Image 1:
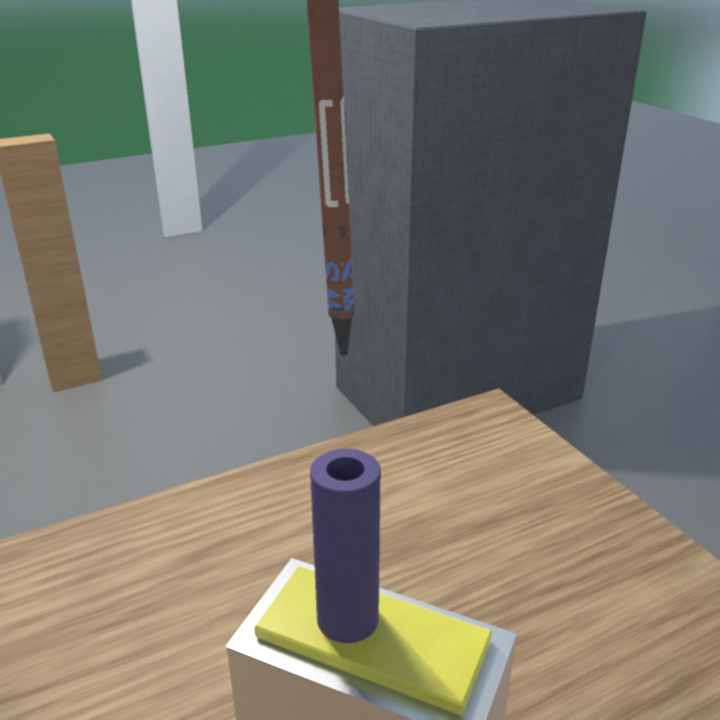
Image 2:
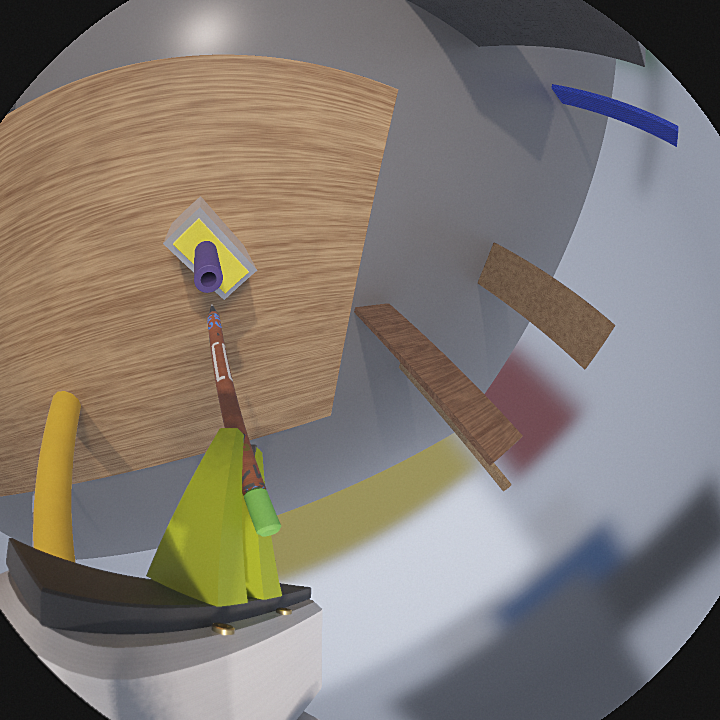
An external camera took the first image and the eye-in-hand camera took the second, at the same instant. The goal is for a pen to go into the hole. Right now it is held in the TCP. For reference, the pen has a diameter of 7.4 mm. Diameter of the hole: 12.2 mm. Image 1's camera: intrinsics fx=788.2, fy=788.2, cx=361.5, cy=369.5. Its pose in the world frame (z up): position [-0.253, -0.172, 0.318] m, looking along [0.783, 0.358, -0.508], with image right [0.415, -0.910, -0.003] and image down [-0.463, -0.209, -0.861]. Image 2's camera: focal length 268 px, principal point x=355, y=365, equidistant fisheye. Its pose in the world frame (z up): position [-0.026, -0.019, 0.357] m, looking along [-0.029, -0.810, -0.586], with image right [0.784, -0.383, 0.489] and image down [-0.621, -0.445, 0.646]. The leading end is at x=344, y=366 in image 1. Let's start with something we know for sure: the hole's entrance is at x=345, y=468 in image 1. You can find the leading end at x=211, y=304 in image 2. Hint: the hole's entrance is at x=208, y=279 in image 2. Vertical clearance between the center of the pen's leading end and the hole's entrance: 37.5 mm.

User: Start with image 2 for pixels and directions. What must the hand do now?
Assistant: Tilt the pen's tail end 3° away from the camera, pivoting on its leading end. Then guide it straight in.
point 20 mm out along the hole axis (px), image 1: x=344, y=415
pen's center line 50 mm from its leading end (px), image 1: x=334, y=196
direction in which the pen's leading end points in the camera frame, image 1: [0.04, 0.88, 0.48]
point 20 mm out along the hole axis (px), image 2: x=210, y=291
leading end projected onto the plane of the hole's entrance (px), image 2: x=208, y=280
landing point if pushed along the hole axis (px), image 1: x=346, y=470
